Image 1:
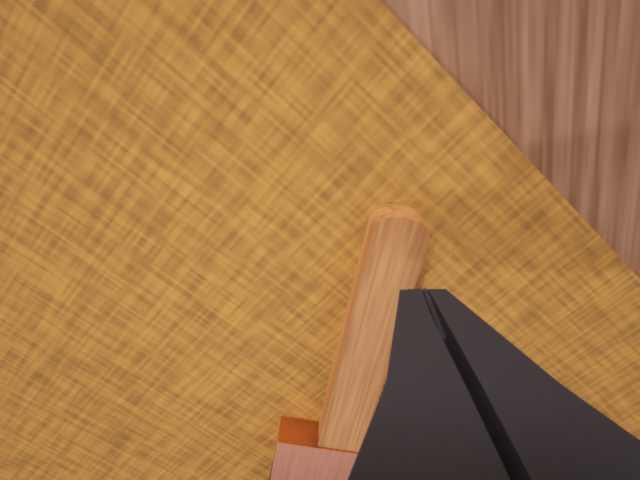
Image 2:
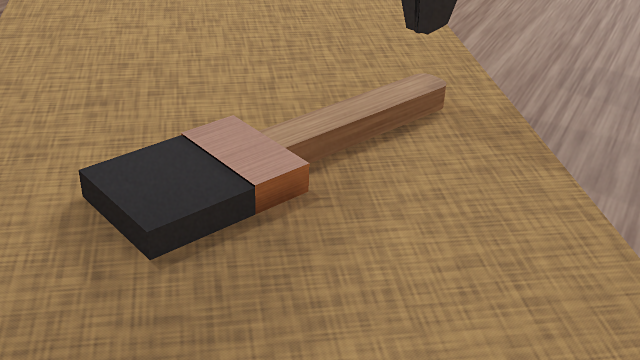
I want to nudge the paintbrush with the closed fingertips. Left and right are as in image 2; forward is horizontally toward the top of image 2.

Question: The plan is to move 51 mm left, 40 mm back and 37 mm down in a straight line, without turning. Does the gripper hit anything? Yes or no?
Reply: Yes
